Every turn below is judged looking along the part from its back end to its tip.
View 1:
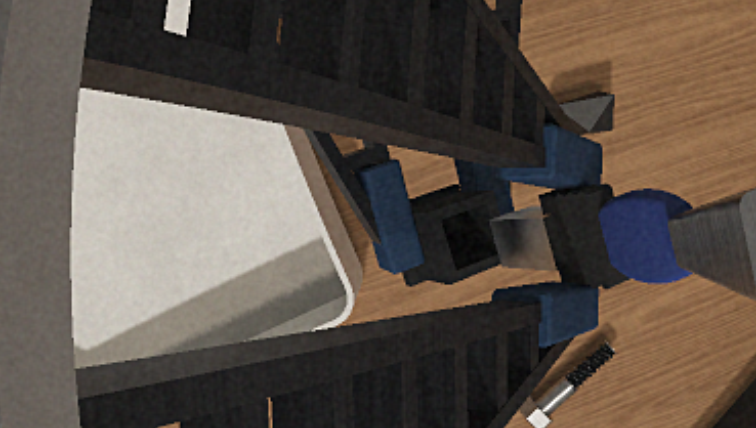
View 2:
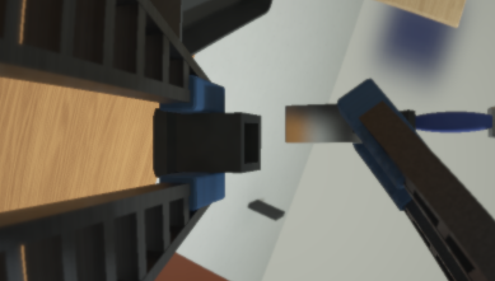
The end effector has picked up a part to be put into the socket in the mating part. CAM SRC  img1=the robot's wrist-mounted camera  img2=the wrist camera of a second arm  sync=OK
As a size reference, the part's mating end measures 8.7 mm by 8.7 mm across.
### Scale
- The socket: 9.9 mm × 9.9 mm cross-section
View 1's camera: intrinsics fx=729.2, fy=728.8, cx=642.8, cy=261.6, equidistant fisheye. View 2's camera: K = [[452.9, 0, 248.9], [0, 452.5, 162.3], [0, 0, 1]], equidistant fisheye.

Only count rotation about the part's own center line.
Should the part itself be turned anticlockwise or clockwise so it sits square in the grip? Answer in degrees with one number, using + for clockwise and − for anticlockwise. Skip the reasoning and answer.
19

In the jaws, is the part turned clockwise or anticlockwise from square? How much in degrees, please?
Anticlockwise, 19°
